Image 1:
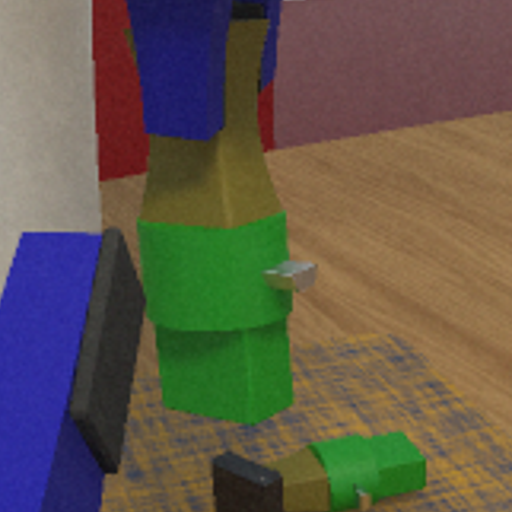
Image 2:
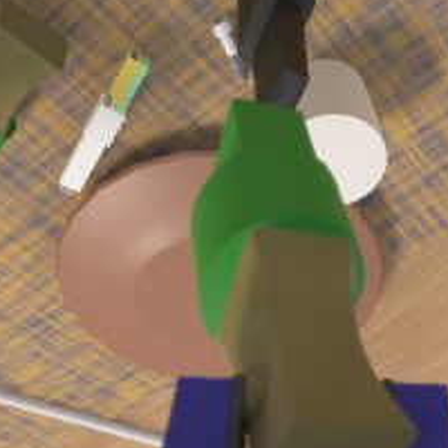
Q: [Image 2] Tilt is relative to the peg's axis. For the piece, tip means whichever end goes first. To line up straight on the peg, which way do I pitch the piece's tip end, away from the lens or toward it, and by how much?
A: Toward the lens, 4.9°

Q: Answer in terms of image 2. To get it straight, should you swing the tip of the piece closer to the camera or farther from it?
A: closer

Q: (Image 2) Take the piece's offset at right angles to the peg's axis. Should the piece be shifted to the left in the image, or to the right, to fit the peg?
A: It should be shifted to the right.

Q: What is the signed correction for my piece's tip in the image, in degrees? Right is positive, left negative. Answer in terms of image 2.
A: 6.5°

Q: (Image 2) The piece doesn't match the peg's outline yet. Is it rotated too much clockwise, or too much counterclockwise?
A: It's rotated too much counterclockwise.

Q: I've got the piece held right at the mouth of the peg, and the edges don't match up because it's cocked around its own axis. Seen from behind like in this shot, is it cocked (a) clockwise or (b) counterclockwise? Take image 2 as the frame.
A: b

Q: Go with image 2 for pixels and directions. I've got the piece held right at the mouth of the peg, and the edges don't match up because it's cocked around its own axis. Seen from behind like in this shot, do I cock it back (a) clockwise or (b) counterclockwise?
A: a

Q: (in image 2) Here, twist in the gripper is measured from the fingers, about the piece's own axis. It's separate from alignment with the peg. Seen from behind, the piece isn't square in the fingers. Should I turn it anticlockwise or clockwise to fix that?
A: anticlockwise

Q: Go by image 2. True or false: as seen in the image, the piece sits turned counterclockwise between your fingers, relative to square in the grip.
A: False

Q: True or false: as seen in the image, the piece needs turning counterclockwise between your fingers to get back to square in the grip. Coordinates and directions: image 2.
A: True
